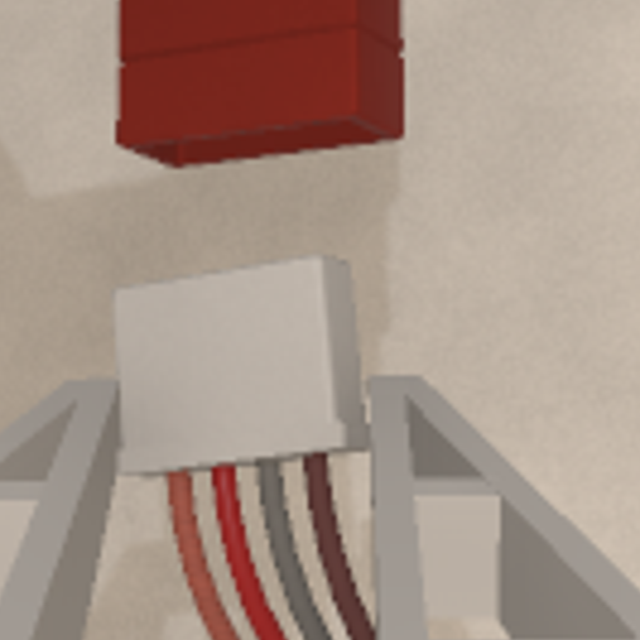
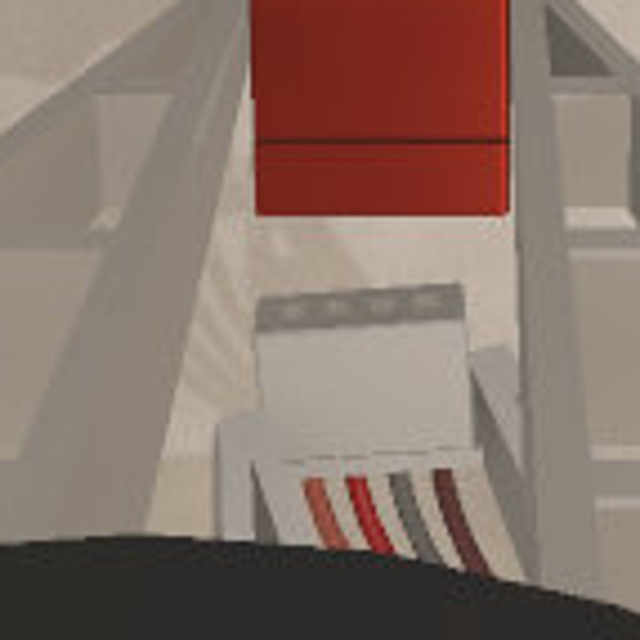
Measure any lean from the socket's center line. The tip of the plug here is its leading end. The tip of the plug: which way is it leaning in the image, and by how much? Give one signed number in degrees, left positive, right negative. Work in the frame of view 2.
3.9°
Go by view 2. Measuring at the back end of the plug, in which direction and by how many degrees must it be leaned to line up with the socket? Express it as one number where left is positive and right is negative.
+3.9°
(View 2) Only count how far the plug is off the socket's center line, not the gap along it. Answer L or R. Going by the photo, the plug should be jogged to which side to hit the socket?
R
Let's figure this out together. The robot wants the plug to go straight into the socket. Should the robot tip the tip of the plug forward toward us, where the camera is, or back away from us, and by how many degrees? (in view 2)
Back away from us, 3.0 degrees.
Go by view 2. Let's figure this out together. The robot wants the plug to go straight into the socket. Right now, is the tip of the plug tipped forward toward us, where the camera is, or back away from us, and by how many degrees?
Forward toward us, 3.0 degrees.
